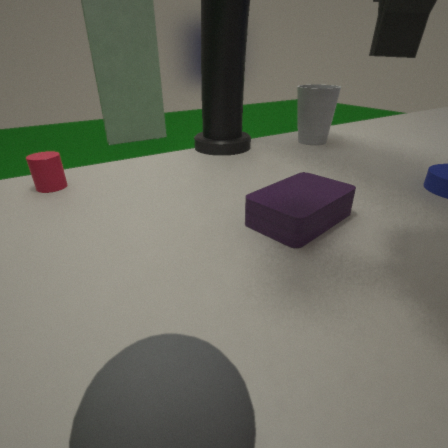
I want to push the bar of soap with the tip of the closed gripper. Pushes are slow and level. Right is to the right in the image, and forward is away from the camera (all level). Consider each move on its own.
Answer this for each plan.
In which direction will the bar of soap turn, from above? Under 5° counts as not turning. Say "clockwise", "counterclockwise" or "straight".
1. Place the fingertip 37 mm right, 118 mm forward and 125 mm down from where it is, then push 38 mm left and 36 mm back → straight
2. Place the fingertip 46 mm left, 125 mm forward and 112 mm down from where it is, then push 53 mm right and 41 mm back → clockwise
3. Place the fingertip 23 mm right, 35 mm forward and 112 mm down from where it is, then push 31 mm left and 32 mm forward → counterclockwise
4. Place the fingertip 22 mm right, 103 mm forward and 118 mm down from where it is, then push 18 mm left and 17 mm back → straight
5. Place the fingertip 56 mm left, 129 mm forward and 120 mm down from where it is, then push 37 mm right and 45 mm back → clockwise
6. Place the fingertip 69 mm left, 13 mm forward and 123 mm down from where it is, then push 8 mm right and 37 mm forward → clockwise
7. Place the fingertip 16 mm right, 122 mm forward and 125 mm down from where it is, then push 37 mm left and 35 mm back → counterclockwise
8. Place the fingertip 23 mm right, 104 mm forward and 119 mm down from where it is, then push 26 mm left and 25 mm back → straight
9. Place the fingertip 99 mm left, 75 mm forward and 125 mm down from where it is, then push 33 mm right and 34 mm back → counterclockwise
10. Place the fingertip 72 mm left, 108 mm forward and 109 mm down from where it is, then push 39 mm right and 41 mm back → straight
